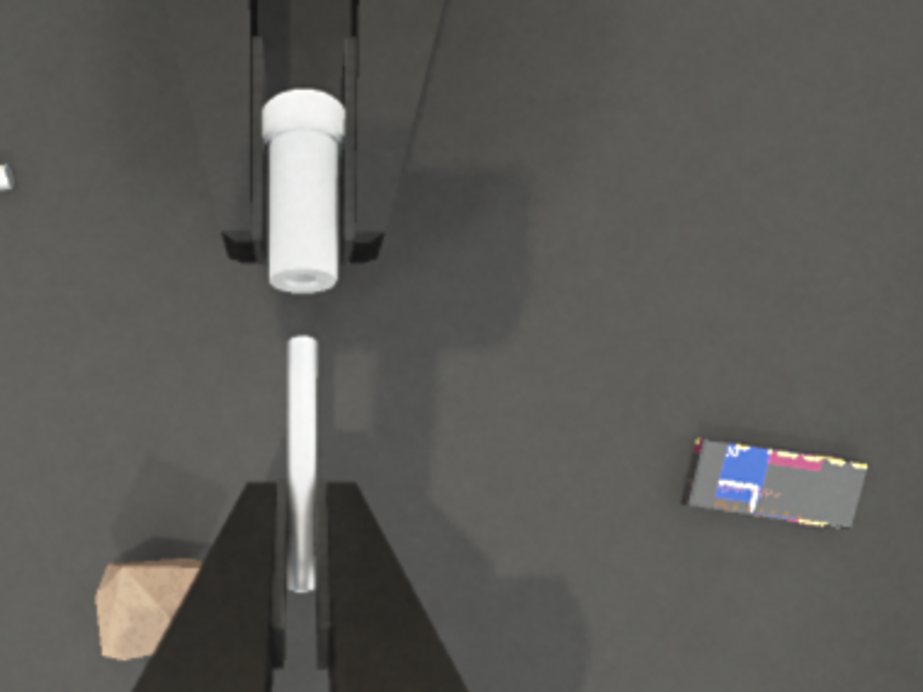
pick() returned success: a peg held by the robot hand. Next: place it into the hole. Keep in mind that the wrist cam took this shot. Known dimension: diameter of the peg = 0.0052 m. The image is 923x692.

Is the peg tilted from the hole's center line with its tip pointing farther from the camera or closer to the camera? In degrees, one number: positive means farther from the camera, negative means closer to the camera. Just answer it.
0.0
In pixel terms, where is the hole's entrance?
(302, 281)
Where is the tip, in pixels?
(302, 340)
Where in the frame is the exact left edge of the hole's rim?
(287, 281)
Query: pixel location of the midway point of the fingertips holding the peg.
(301, 501)
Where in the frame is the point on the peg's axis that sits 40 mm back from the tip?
(301, 558)
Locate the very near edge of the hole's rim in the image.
(302, 275)
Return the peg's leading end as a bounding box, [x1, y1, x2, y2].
[288, 336, 316, 343]
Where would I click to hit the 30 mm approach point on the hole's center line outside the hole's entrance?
(301, 447)
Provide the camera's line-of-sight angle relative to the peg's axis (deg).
75.1 degrees
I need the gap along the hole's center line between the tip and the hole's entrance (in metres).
0.0105 m
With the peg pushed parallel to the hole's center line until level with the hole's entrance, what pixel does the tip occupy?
(302, 281)
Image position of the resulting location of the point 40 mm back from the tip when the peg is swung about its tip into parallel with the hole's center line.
(301, 558)
